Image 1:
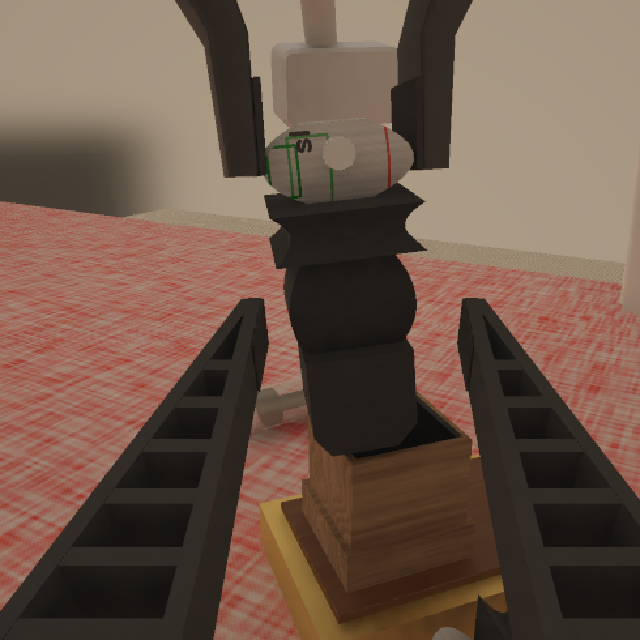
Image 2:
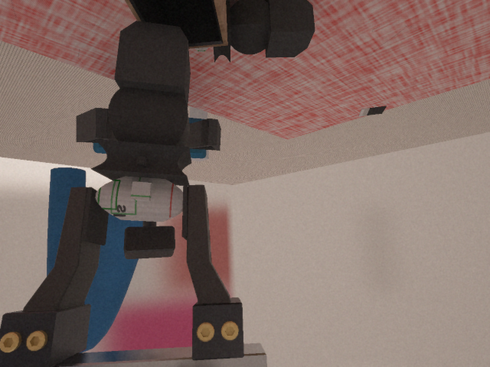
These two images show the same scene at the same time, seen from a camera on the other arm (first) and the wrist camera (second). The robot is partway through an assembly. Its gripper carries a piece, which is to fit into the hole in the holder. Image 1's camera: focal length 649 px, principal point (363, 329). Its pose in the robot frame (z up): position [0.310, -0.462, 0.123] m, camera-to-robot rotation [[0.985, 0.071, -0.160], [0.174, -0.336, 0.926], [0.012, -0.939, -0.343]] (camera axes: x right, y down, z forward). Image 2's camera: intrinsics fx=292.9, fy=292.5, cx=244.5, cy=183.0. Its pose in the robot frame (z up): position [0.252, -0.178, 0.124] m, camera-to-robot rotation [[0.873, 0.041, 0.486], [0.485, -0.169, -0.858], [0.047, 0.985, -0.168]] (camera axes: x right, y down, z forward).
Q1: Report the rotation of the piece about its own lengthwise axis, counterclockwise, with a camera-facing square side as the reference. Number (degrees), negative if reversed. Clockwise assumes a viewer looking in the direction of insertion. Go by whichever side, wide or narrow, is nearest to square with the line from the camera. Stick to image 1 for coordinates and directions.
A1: +8

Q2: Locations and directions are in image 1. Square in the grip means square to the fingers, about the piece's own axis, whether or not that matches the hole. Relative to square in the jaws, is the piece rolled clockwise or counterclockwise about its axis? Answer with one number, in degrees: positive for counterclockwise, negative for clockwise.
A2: -5

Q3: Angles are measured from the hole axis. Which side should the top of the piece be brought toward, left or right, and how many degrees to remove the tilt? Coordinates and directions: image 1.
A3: Right, 5°

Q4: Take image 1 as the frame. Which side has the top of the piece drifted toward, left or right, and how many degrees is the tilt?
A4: Left, 5°

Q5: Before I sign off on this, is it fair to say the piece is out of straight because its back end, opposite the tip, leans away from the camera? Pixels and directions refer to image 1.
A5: No

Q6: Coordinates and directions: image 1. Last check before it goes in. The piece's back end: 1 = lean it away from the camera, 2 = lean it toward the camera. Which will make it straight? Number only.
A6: 1

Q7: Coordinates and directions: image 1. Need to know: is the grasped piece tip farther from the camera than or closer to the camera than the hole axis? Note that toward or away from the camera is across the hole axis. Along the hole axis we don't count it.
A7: closer

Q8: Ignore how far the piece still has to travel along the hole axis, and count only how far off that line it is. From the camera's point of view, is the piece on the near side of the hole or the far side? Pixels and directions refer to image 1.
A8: The near side.

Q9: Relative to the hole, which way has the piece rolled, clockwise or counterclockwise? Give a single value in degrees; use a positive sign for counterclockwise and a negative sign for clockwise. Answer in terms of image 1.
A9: -12

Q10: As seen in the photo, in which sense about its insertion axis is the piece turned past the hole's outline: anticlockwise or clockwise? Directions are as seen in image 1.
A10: clockwise

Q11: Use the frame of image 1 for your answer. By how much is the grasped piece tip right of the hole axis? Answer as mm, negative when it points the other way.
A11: -8

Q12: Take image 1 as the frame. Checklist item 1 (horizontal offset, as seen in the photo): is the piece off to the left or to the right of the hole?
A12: Left
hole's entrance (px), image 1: (386, 420)
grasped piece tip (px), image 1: (359, 433)
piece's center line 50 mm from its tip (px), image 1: (344, 264)
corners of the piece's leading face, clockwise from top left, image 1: (323, 422), (384, 412), (398, 445), (332, 456)
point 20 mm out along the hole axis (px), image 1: (388, 359)
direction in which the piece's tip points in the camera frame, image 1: [0.07, 0.92, 0.38]
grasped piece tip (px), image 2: (161, 37)
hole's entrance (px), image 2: (181, 23)
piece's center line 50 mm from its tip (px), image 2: (150, 141)
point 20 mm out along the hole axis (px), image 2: (181, 64)
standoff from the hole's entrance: 1 mm
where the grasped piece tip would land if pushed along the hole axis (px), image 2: (161, 34)
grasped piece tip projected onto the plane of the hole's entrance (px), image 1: (359, 437)

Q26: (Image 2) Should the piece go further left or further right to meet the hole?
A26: right

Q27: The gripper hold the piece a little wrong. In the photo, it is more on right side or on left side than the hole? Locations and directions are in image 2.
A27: Left side
